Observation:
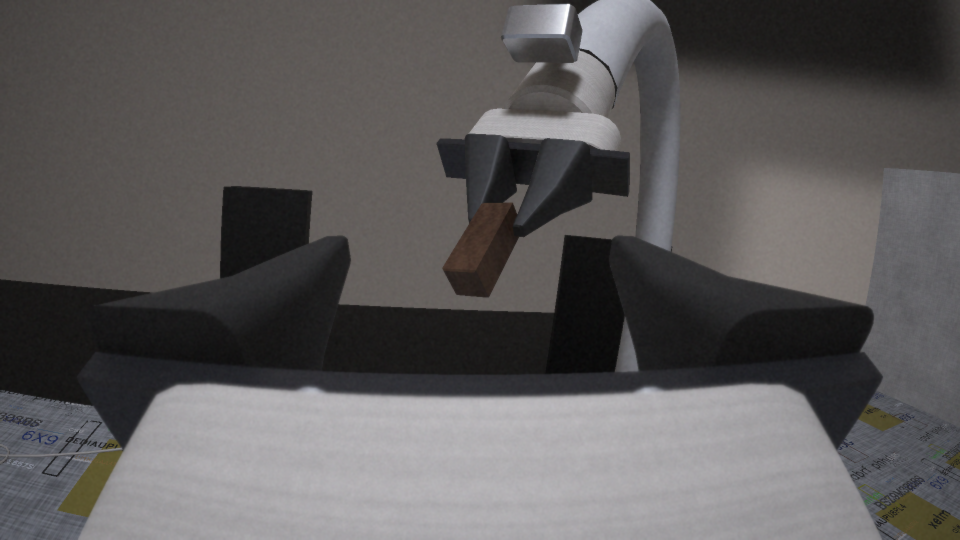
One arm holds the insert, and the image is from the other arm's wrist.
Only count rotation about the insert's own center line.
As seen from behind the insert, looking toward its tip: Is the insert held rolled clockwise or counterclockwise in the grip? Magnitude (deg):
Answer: clockwise, 9.4 degrees
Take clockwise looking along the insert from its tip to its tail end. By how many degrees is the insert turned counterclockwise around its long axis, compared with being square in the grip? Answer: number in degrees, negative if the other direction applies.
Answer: +9.4
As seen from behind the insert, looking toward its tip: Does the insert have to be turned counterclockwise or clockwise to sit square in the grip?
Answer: counterclockwise
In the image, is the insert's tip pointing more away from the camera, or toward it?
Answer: toward
